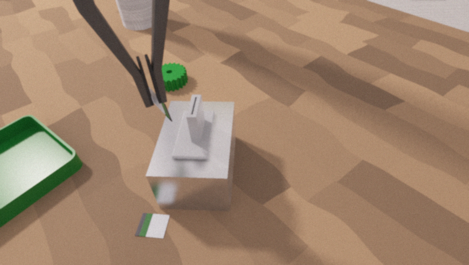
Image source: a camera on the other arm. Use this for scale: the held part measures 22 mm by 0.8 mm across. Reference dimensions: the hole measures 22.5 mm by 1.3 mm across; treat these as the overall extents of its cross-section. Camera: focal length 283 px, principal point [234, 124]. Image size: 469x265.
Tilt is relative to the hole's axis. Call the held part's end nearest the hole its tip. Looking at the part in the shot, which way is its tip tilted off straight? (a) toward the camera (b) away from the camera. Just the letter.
b
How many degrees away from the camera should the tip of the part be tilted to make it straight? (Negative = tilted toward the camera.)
-5.1°
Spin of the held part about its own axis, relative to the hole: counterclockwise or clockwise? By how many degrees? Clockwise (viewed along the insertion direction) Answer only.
Counterclockwise, 26.9°
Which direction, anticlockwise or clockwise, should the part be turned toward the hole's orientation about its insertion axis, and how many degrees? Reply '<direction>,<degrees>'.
clockwise,26.9
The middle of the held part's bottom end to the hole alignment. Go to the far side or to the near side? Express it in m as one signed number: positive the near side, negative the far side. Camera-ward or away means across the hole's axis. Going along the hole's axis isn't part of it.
-0.004
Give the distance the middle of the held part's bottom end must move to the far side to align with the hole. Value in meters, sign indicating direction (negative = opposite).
0.004
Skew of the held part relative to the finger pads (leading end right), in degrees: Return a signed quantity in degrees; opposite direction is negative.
21.1
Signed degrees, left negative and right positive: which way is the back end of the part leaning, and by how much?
-20.7°
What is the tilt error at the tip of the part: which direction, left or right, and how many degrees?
Right, 20.7°
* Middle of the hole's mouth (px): [194, 105]
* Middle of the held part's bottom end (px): [168, 112]
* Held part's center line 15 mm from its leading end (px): [158, 102]
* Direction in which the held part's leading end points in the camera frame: [0.35, 0.53, 0.77]
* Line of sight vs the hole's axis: 49.9°
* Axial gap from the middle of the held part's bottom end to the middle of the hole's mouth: 0.001 m
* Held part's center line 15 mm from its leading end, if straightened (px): [164, 99]
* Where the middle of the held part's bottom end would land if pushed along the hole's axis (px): [168, 113]
